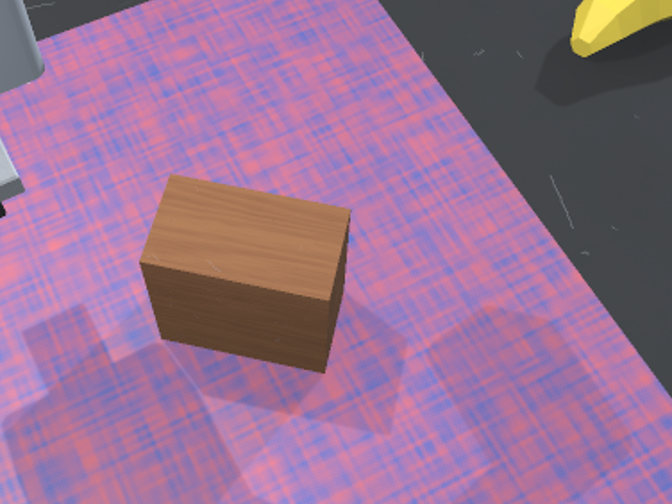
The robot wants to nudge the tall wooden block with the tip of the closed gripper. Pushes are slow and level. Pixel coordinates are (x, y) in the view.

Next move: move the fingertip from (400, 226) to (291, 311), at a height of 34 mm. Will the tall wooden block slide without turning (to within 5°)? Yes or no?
No
